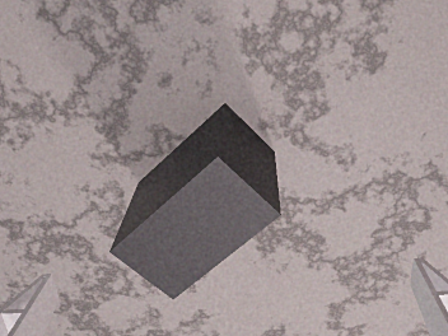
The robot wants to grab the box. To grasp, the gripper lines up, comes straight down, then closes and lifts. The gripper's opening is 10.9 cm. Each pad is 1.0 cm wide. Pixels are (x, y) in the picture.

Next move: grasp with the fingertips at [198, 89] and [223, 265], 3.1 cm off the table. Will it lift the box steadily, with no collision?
Yes
